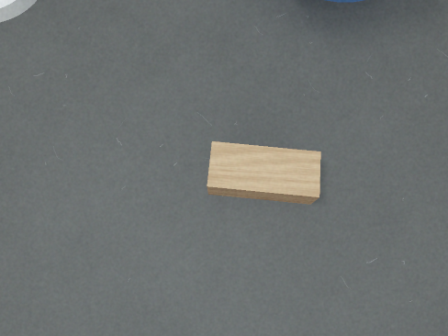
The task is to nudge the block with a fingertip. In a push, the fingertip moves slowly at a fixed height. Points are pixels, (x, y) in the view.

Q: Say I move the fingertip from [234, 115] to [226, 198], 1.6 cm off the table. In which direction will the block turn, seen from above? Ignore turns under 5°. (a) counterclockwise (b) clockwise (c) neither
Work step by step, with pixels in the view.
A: In the view, it goes mostly down.
The center of mass is at [262, 173].
The push's line passes left of the center of mass.
Pushing down, left of the center of mass, turns it counterclockwise.
Answer: a
